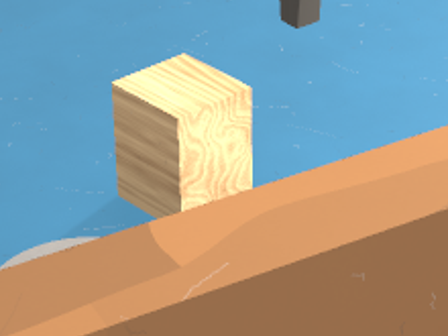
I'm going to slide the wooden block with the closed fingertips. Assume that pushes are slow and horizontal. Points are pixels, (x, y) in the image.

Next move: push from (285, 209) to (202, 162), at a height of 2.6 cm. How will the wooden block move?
It slides along with almost no turn.
